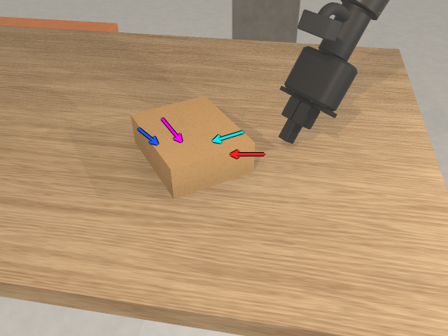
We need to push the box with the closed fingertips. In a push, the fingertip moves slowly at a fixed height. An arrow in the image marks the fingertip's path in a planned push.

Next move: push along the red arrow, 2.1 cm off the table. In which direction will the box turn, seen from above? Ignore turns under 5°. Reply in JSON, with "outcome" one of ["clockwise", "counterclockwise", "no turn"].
{"outcome": "clockwise"}

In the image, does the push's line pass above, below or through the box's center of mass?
Below it

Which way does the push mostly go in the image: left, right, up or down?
left

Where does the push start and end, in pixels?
From (263, 154) to (231, 154)
